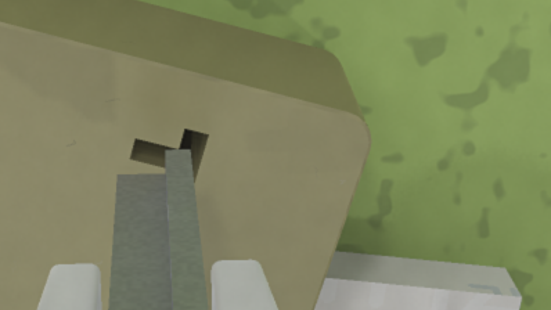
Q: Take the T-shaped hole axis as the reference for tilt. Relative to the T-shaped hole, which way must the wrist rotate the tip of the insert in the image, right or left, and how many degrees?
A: Right, 2.6 degrees
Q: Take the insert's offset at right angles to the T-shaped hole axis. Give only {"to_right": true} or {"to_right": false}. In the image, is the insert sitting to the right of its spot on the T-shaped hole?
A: {"to_right": false}
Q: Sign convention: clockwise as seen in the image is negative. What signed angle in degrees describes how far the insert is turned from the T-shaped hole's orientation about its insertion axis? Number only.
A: 15.7
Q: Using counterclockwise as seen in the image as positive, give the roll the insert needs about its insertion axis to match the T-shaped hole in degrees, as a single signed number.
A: -15.7
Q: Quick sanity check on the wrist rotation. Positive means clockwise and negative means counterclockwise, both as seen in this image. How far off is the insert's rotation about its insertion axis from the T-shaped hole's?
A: -15.7°
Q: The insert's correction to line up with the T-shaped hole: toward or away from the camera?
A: Away
